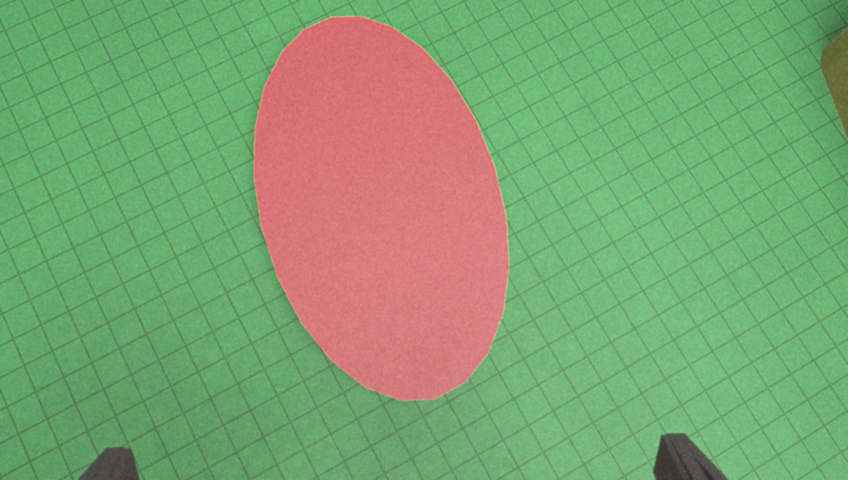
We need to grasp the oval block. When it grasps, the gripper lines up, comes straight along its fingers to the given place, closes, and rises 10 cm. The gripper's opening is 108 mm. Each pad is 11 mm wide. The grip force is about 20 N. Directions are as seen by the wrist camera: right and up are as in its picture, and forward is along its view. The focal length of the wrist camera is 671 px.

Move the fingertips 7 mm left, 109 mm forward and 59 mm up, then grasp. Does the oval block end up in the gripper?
Yes.

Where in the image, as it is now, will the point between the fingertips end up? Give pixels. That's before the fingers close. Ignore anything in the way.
[391, 202]

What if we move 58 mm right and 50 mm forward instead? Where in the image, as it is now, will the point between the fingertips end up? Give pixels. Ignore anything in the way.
[613, 402]

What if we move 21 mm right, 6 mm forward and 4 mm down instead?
[498, 469]

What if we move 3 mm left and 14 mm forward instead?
[387, 438]

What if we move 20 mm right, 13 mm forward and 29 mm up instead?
[491, 313]
